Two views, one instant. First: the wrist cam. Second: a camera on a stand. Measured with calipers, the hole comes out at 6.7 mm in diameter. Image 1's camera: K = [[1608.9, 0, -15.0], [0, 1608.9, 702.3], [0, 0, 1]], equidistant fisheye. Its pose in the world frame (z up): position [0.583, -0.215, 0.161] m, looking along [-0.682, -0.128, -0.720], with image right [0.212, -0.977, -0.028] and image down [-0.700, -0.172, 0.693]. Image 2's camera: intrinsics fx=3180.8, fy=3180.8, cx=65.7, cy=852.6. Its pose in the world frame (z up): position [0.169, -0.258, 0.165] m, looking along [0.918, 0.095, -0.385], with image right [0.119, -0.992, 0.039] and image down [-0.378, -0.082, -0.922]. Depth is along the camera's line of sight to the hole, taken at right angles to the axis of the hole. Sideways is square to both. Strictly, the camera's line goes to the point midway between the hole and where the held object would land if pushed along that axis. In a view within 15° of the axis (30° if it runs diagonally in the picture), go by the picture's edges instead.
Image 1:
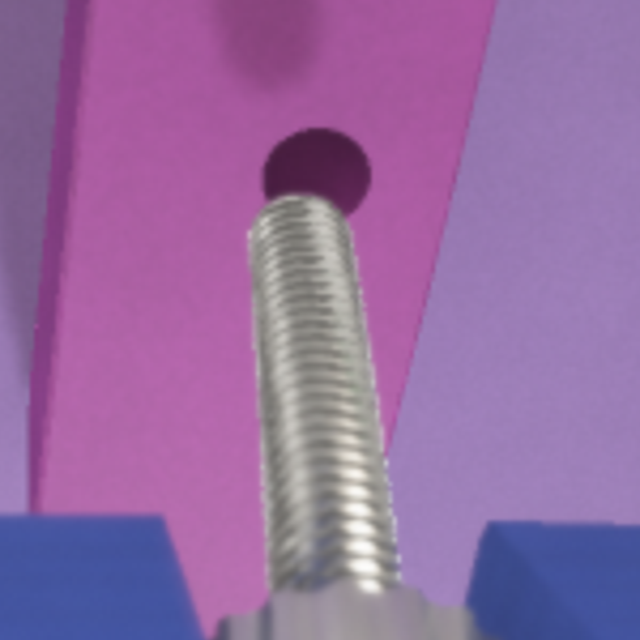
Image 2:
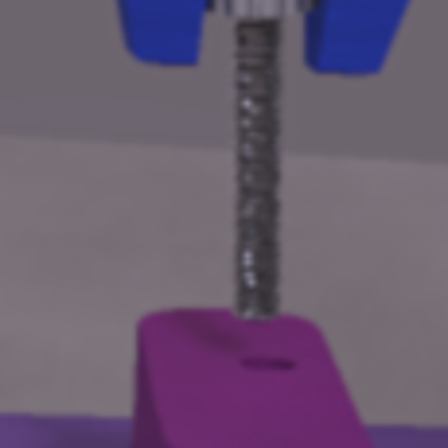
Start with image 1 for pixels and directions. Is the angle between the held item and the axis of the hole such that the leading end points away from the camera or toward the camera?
Toward
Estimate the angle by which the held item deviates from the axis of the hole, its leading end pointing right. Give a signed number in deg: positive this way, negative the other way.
5.0
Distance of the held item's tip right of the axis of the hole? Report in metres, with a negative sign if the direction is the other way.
-0.0020
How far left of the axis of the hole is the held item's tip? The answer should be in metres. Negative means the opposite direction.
0.0020
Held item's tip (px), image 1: (299, 235)
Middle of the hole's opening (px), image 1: (316, 178)
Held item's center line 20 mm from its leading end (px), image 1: (322, 451)
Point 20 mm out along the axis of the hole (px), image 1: (373, 349)
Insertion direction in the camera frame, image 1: [0.03, -0.69, 0.72]
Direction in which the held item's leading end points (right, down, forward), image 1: [0.10, -0.74, 0.67]
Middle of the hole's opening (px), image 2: (267, 364)
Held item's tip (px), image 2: (256, 314)
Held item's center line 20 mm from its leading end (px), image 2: (257, 148)
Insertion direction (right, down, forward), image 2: [-0.04, 0.92, 0.39]
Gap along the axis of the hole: 0.0062 m
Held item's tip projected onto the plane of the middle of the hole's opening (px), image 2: (253, 365)
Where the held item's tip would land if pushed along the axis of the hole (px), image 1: (285, 188)
